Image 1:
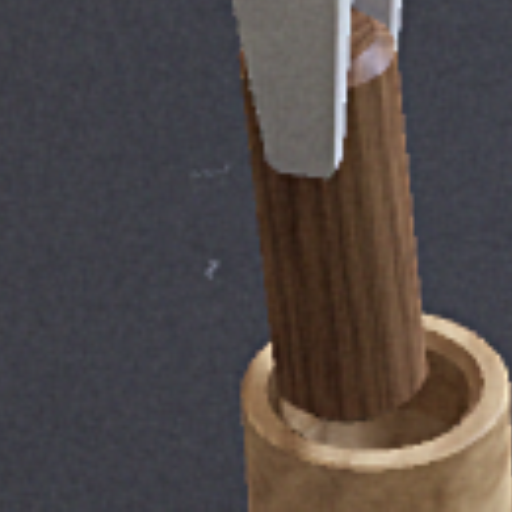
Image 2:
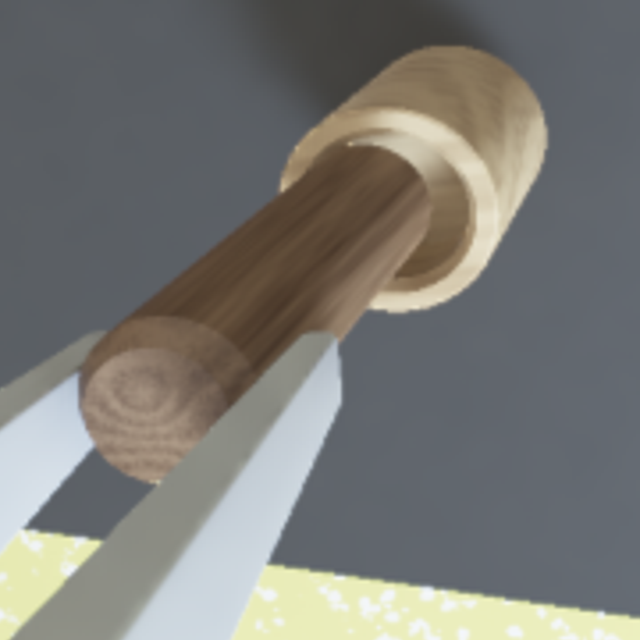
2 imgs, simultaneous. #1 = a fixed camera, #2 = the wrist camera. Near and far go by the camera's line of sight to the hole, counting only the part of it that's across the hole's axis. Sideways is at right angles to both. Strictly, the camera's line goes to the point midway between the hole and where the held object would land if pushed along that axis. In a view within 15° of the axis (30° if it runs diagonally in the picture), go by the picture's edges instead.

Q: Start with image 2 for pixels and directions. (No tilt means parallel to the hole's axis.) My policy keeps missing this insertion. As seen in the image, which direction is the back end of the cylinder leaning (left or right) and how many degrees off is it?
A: Left, 2 degrees
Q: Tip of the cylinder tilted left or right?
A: Right
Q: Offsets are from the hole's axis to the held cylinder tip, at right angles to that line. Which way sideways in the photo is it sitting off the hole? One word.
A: left
